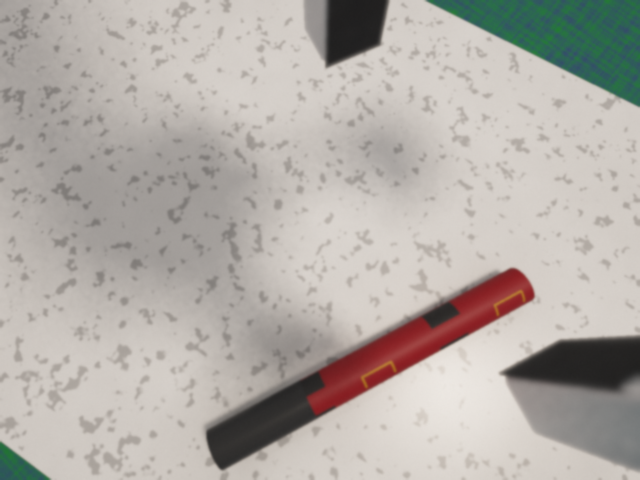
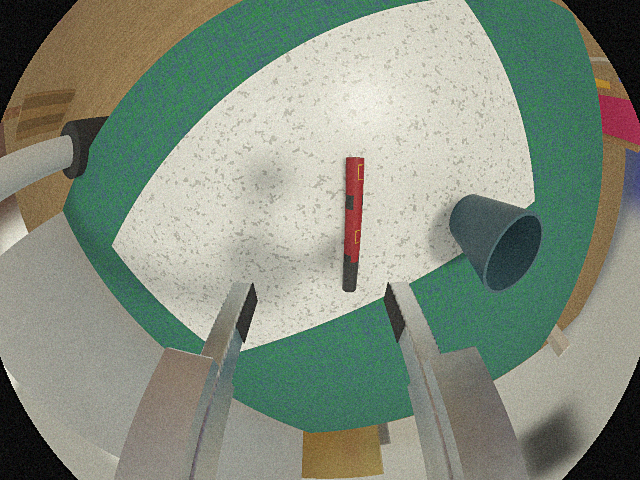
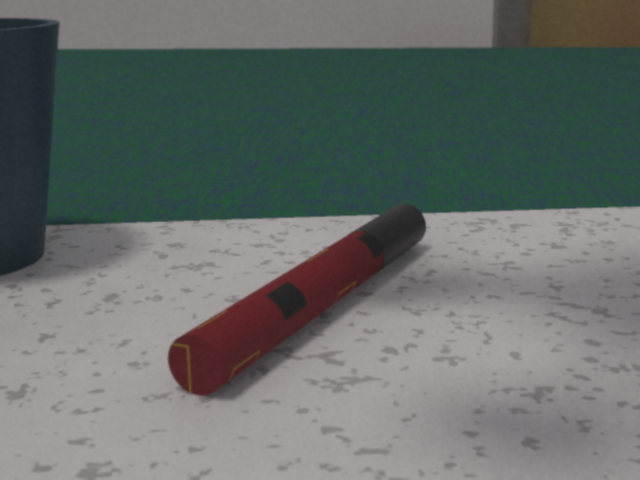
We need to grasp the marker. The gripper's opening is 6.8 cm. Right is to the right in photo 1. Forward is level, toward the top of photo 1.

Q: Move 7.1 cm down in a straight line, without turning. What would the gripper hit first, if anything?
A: Nothing
